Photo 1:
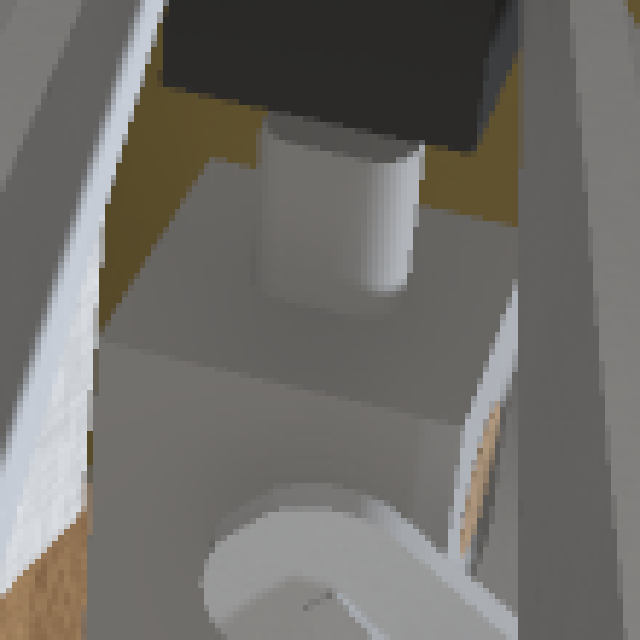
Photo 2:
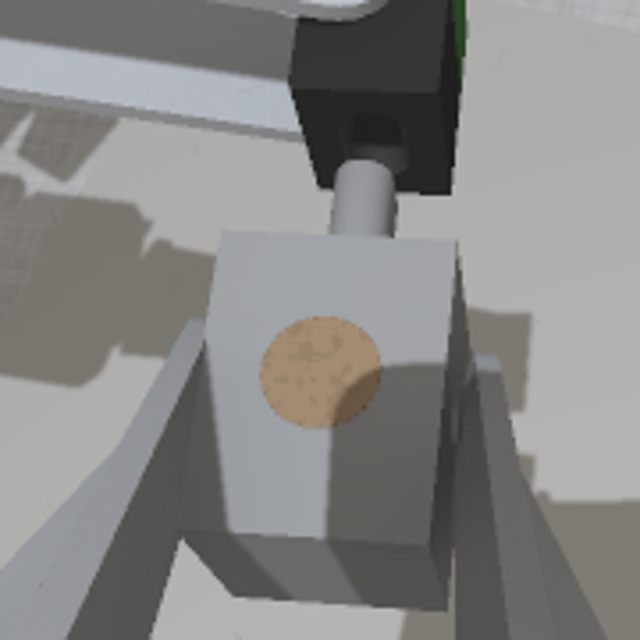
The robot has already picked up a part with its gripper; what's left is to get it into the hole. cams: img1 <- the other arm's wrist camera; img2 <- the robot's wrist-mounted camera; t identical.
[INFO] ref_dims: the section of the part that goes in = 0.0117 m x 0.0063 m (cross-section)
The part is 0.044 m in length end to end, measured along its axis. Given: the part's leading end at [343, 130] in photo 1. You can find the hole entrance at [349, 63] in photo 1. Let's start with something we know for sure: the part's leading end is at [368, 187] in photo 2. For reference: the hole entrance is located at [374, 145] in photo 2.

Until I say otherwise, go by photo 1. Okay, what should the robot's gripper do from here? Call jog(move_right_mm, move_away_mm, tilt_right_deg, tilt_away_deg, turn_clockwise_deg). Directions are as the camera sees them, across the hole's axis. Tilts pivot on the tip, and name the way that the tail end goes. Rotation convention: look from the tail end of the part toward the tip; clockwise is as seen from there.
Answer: jog(0.0, 0.1, 0, 0, 0)
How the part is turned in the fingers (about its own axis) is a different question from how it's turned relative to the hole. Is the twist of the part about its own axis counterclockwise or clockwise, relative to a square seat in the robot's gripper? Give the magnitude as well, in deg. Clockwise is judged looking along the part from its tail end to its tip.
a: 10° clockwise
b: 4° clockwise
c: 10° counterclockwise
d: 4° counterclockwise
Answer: c
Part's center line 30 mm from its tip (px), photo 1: [310, 457]
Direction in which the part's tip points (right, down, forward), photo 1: [0.13, -0.87, -0.47]
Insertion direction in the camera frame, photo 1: [0.13, -0.87, -0.47]
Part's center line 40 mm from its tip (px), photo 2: [326, 531]
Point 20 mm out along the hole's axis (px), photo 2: [354, 305]
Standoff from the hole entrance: 5.4 mm
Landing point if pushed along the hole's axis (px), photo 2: [373, 144]
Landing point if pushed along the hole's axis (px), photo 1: [349, 64]
